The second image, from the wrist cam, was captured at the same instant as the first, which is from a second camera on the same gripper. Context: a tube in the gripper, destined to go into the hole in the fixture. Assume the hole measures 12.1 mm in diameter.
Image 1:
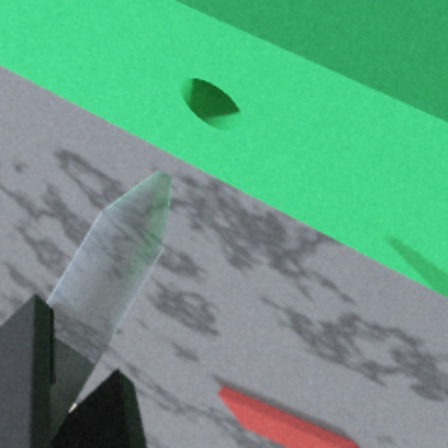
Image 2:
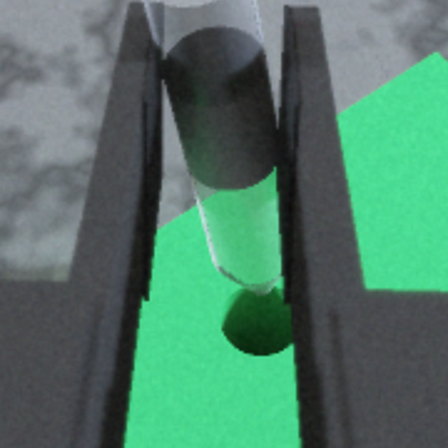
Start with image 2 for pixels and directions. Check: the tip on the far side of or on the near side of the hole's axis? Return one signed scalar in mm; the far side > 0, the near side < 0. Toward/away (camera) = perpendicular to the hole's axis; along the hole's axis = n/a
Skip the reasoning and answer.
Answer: -4
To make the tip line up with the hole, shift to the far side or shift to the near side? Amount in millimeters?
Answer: 4 mm to the far side
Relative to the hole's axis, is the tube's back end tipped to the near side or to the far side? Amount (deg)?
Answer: 0 deg
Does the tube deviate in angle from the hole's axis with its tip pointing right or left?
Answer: right
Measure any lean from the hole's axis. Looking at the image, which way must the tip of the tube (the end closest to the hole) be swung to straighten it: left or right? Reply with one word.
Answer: left
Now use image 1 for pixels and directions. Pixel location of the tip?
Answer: (164, 176)
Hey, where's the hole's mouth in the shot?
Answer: (211, 105)
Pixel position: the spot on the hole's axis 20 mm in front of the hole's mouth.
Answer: (139, 198)
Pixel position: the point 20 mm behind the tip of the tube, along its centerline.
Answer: (100, 284)
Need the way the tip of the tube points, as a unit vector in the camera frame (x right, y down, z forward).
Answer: [0.51, -0.85, 0.12]
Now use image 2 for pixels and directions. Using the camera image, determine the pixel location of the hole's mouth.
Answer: (260, 319)
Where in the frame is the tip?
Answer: (262, 286)
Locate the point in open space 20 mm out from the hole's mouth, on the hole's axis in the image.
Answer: (262, 248)
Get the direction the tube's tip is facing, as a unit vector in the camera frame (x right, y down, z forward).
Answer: [0.13, 0.63, 0.76]
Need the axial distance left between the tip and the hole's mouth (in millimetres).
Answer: 16
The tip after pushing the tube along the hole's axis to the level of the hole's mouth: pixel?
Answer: (260, 340)
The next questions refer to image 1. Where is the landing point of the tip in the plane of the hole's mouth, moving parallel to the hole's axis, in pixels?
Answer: (222, 101)
